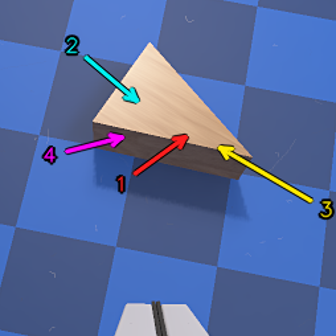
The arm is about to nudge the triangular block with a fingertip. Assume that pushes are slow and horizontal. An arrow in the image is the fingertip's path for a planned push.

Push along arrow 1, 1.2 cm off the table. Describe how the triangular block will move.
It slides, and turns counterclockwise by about 25° (seen from above).
